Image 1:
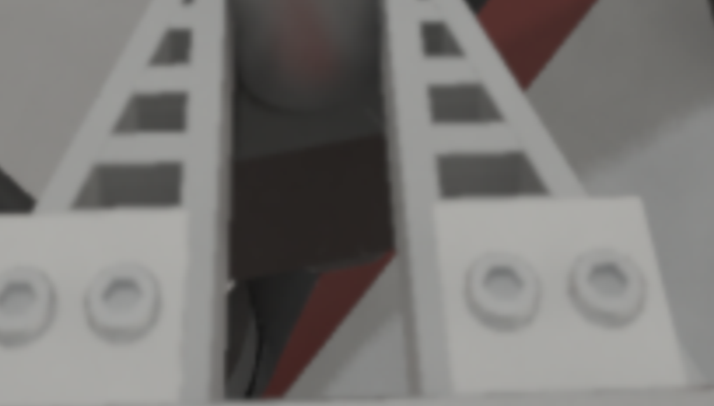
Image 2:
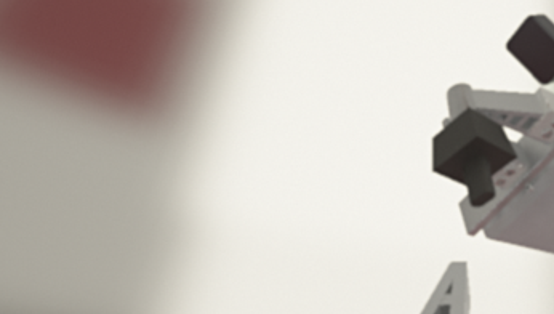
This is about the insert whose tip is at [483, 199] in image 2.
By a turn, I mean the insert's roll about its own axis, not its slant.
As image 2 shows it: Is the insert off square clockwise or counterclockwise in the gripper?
clockwise
